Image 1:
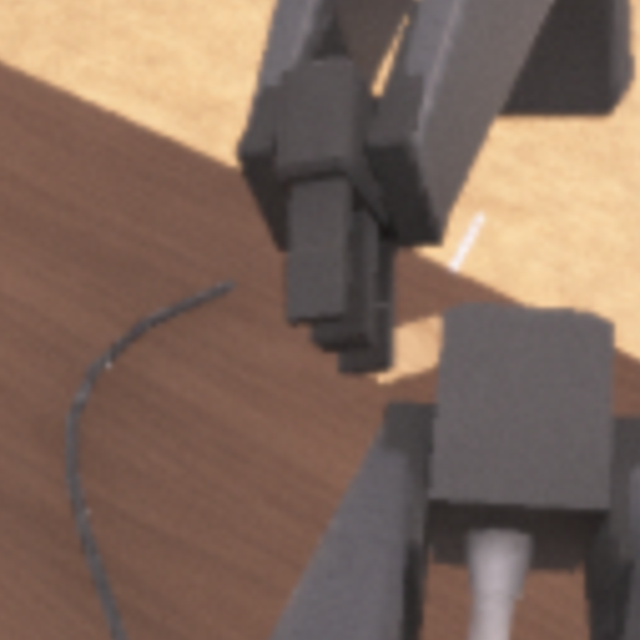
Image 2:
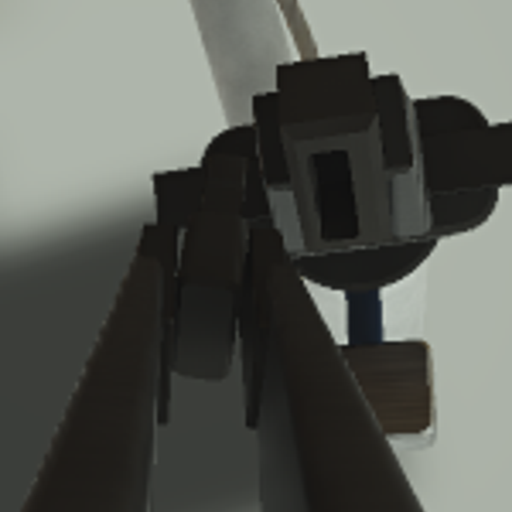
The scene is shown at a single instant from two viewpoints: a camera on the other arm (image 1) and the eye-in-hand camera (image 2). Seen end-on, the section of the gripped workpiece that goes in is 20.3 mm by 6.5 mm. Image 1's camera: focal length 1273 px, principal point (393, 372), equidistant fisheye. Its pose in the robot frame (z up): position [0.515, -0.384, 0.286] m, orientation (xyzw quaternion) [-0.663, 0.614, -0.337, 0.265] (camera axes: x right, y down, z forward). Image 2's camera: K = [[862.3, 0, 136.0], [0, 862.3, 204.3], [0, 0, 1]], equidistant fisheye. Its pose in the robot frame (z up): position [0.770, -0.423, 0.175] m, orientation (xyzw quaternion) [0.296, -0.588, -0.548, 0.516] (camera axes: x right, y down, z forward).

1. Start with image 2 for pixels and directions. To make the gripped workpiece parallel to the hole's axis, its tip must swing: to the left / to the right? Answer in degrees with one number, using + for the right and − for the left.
-4.0
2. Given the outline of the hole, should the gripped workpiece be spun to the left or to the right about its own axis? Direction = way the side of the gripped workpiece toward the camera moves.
Left
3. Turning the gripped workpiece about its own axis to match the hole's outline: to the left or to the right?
Left
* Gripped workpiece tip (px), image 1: (342, 346)
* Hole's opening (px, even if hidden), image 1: (509, 349)
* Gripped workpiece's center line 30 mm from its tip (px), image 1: (348, 116)
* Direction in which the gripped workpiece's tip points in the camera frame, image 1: [-0.01, 0.94, -0.34]
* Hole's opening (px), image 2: (334, 197)
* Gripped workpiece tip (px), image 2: (225, 194)
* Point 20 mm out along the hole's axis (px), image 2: (341, 282)
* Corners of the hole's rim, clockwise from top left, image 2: (305, 154), (347, 148), (360, 237), (322, 242)
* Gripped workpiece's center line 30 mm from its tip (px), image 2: (204, 330)
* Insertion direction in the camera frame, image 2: [0.11, -0.67, 0.73]
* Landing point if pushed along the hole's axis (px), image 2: (225, 190)
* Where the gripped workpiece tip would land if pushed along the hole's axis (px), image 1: (341, 355)
